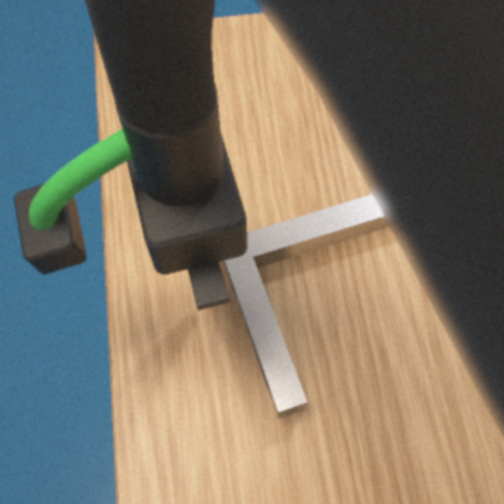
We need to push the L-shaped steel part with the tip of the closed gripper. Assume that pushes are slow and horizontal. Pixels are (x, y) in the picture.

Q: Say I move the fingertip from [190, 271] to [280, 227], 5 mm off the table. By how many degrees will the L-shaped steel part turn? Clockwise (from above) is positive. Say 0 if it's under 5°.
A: 24
